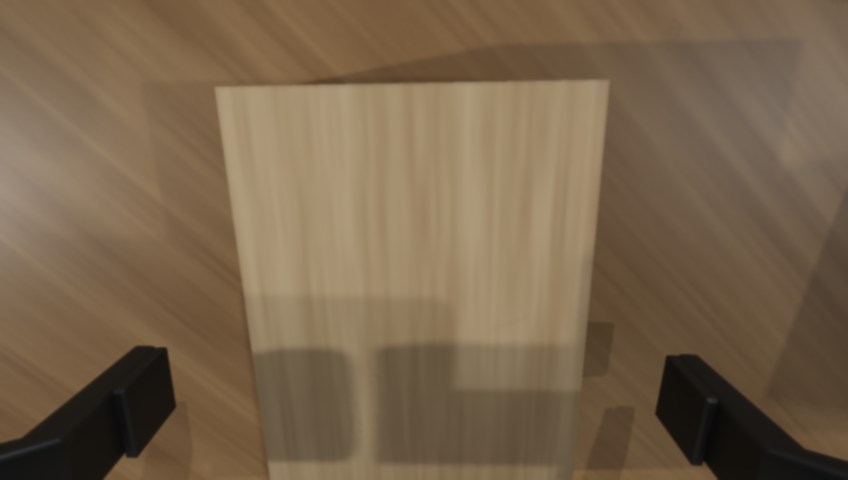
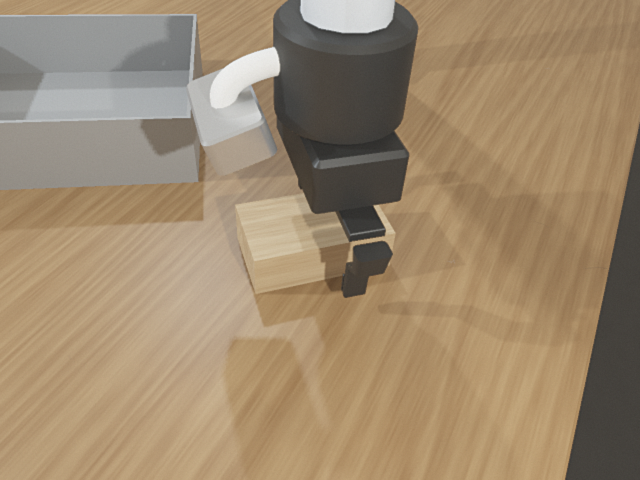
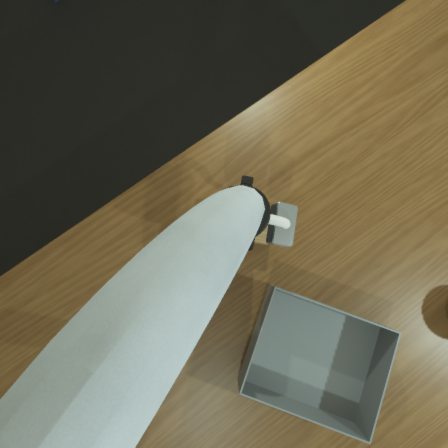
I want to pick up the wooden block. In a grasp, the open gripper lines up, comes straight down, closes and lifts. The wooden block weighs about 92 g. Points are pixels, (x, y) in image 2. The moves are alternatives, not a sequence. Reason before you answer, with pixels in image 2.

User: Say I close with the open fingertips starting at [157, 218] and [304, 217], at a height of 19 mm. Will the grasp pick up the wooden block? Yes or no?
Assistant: Way in: a finger hits the wooden block at [307, 198].
Answer: No

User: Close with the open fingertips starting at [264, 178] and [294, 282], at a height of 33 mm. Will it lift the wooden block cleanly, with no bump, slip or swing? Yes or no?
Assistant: Way in: clear.
Between the pads: nothing. They close 3 mm short of it.
Answer: No

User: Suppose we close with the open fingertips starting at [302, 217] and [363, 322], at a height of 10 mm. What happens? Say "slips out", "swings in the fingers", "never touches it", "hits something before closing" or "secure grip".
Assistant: Way in: a finger hits the wooden block at [293, 196].
Answer: hits something before closing

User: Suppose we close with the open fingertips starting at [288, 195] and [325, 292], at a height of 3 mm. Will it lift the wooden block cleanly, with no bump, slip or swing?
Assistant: Way in: clear.
The fingers overlap it by 27 mm from their tips.
Width at the pads: 53 mm
Once gripped, the pads press on it head-on.
Weight: about 92 g
Center of mass: [313, 235], 3 mm horizontally from the middle of where it's gripped
The pads can hold that.
Answer: Yes.

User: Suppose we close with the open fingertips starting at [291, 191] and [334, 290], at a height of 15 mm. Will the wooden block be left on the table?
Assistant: Way in: clear.
The fingers overlap it by 16 mm from their tips.
Width at the pads: 53 mm
Once gripped, the pads press on it head-on.
Weight: about 92 g
Center of mass: [313, 235], 2 mm horizontally from the middle of where it's gripped
The pads can hold that.
Answer: No.

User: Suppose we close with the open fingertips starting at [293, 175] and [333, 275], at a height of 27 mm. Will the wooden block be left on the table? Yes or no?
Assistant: Way in: clear.
The fingers overlap it by 3 mm from their tips.
Width at the pads: 53 mm
Once gripped, the pads press on it head-on.
Weight: about 92 g
Center of mass: [313, 235], 1 mm horizontally from the middle of where it's gripped
The pads can hold that.
Answer: No

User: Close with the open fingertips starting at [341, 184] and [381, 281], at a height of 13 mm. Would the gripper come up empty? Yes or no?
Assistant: Way in: clear.
The fingers overlap it by 17 mm from their tips.
Width at the pads: 54 mm
Once gripped, the pads press on it about 5° from head-on.
Weight: about 92 g
Center of mass: [313, 235], 34 mm horizontally from the middle of where it's gripped
The pads can hold that.
Answer: No

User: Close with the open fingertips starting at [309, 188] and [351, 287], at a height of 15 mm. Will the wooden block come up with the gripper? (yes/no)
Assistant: Way in: clear.
The fingers overlap it by 16 mm from their tips.
Width at the pads: 53 mm
Once gripped, the pads press on it head-on.
Weight: about 92 g
Center of mass: [313, 235], 11 mm horizontally from the middle of where it's gripped
The pads can hold that.
Answer: yes
